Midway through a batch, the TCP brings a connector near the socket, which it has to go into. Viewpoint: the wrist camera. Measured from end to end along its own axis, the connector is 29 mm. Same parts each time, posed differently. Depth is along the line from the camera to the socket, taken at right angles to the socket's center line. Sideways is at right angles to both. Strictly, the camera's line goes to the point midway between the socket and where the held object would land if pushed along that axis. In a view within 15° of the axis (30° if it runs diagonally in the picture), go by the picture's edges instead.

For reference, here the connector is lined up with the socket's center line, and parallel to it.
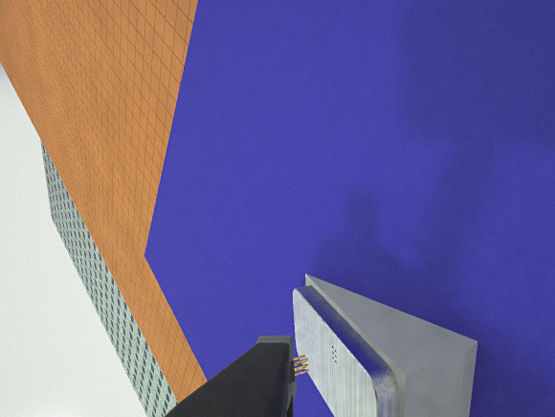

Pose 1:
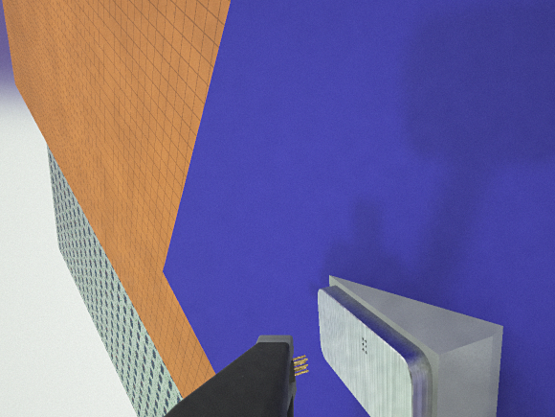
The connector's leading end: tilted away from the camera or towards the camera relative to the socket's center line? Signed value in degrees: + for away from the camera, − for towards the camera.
0.1
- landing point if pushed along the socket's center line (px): [364, 345]
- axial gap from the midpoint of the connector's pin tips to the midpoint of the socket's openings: 26 mm

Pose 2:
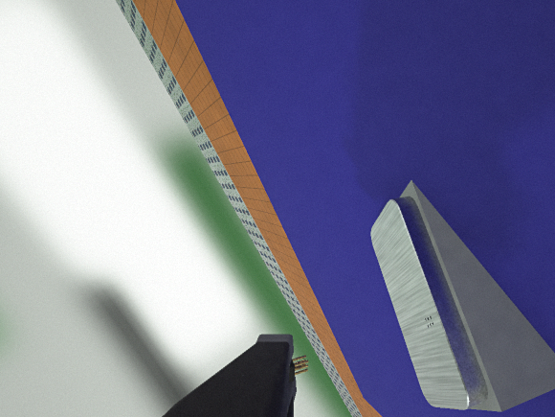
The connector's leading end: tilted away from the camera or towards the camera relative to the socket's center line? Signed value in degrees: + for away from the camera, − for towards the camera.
8.4
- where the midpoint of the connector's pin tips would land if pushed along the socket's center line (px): [418, 327]
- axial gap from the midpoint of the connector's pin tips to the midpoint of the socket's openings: 50 mm

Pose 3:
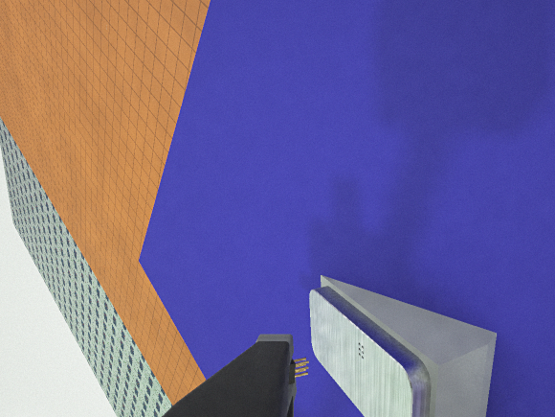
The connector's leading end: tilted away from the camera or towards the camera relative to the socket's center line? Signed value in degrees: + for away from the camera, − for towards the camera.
2.7
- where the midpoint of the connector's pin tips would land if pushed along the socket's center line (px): [360, 346]
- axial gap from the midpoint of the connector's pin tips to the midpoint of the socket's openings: 25 mm

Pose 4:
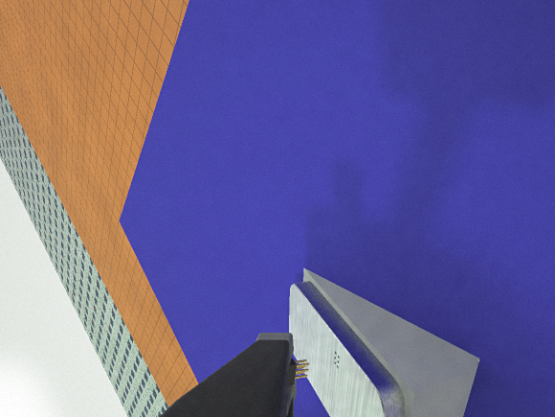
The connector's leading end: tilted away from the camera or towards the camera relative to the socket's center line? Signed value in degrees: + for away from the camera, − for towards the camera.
6.4
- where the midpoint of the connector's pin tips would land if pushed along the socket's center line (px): [334, 359]
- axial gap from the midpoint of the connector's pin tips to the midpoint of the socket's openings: 12 mm

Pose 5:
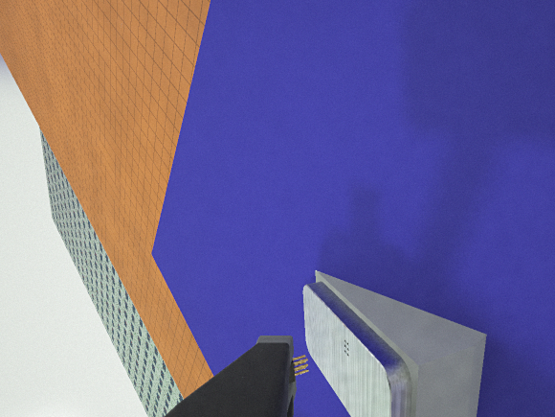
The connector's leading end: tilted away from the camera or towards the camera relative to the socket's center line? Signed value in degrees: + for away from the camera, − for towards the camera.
0.0
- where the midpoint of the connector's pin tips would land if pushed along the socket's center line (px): [348, 350]
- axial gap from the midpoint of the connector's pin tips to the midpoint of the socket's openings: 18 mm
